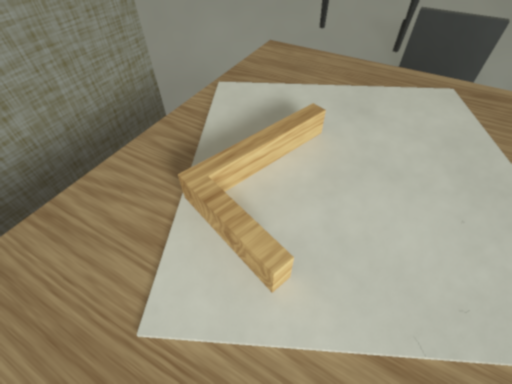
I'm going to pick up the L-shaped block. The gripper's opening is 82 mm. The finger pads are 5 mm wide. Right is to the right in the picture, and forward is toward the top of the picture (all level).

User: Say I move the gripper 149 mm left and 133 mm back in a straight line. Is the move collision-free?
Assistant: Yes
